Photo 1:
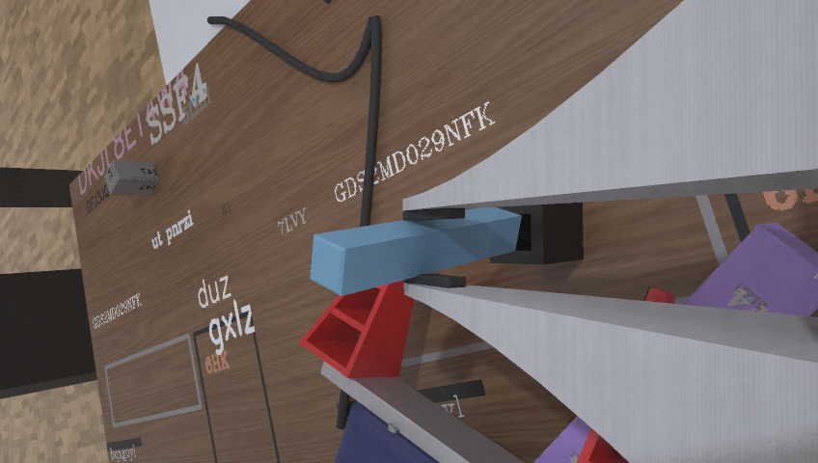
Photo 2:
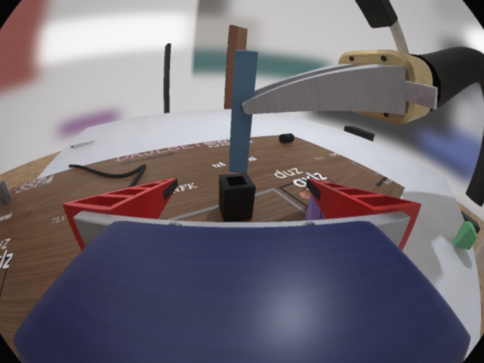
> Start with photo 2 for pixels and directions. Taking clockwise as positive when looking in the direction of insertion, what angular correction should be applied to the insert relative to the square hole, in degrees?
-16.9°
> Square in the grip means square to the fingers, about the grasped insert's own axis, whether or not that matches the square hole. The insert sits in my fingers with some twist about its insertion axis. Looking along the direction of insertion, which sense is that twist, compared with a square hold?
Clockwise
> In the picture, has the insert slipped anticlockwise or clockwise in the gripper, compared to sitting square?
clockwise
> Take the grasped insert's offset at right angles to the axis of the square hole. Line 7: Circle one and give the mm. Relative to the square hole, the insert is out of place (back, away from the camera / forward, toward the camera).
Back, away from the camera, 1.9 mm
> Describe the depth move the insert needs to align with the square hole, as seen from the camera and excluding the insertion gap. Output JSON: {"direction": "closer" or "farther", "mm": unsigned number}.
{"direction": "closer", "mm": 1.9}
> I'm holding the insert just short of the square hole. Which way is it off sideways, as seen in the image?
Right.
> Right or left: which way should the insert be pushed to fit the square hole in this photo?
It should be pushed to the left.
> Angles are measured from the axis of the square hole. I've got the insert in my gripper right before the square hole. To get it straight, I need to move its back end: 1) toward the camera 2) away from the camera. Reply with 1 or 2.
2
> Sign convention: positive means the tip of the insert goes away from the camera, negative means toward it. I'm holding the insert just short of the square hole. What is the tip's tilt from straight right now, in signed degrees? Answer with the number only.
5.6
